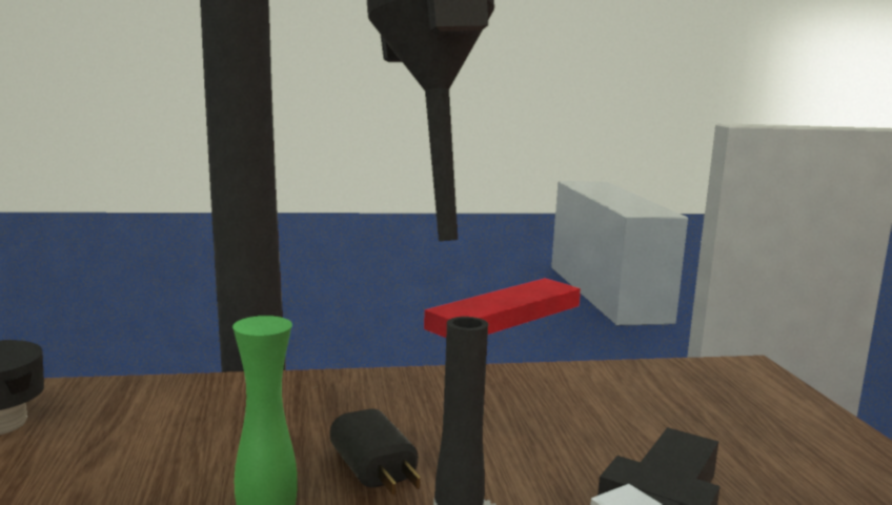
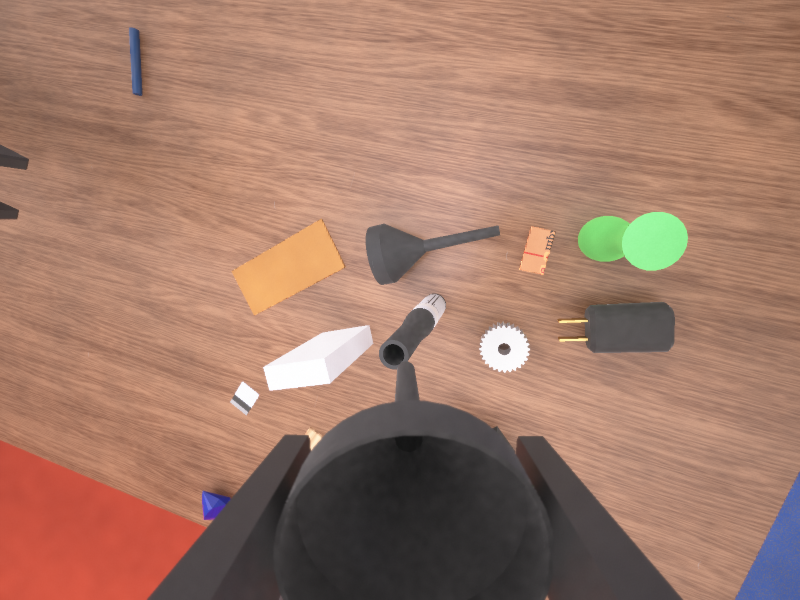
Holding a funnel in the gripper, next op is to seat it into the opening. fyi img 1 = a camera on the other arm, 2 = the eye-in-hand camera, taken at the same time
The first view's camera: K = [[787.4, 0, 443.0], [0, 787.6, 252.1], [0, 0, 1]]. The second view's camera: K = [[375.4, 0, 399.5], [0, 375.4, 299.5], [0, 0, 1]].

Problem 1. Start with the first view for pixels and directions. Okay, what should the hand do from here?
Swing the funnel's back end 7° to the right and 12° toward the viewer, pivoting on its tip. Move the funnel 7.5 mm to the right and 9.3 mm toward the viewer. Then slide it straight in.
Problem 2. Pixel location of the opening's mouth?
[467, 323]
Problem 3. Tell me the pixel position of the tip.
[448, 240]
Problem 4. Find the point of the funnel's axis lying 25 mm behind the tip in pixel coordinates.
[442, 165]
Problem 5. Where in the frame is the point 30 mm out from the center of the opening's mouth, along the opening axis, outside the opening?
[471, 234]
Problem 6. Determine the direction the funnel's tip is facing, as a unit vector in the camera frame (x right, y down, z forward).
[0.07, 1.00, 0.03]
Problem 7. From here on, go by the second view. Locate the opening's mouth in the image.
[393, 354]
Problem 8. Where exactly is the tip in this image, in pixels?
[405, 369]
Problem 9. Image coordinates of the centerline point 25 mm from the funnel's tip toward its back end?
[407, 397]
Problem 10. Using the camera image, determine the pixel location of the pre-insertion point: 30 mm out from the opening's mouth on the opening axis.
[372, 380]
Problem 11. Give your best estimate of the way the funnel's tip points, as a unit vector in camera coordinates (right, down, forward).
[0.00, -0.15, 0.99]
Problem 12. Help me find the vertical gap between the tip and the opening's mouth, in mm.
25.3 mm
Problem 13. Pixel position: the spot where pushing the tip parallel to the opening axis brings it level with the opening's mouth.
[418, 349]
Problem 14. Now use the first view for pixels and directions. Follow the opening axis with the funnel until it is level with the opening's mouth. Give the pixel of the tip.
[445, 313]
